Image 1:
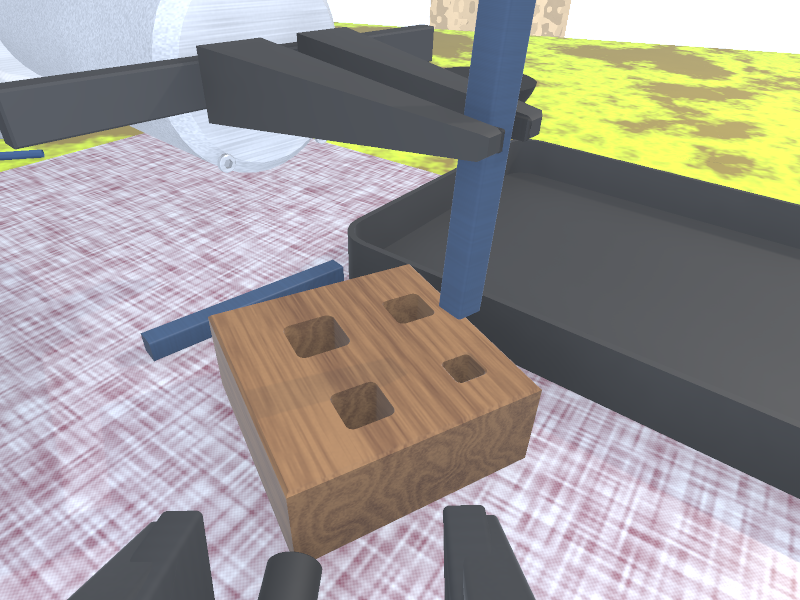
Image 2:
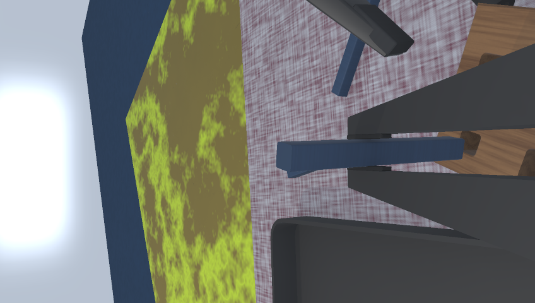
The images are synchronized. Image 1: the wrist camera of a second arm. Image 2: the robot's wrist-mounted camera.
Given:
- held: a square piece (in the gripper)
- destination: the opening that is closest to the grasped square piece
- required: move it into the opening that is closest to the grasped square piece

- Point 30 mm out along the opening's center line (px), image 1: [476, 265]
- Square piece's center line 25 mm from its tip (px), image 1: [473, 213]
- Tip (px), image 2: [454, 147]
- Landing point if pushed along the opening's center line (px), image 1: [453, 354]
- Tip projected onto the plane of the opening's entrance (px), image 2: [479, 147]
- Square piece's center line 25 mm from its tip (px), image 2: [407, 150]
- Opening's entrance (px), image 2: [467, 142]

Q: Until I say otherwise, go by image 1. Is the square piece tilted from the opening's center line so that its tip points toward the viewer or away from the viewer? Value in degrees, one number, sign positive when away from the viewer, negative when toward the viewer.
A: -1
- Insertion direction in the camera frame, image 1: [-0.04, 0.82, 0.57]
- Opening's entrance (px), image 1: [463, 366]

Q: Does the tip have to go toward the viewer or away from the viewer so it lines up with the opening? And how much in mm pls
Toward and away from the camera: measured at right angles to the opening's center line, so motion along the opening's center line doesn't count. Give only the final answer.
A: 4 mm toward

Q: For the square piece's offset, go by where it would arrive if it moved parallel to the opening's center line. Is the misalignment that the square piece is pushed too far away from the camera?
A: Yes
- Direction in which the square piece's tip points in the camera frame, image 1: [-0.07, 0.83, 0.55]

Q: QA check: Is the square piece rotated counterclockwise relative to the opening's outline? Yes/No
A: Yes

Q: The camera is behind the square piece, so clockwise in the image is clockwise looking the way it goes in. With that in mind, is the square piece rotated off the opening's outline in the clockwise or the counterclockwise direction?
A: It's rotated off in the counterclockwise direction.
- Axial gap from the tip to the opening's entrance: 15 mm
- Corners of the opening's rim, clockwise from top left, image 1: [440, 361], [467, 351], [487, 371], [458, 382]

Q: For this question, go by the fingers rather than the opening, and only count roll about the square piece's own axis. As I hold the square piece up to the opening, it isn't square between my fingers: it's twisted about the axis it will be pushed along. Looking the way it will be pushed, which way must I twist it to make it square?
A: Counterclockwise

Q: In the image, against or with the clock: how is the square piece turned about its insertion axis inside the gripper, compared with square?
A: with the clock
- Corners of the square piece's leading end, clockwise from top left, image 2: [446, 135], [464, 139], [462, 159], [444, 156]
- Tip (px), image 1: [459, 307]
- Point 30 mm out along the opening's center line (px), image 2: [416, 141]

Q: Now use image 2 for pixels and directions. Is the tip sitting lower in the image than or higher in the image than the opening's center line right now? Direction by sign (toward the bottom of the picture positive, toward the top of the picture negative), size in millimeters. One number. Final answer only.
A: 2
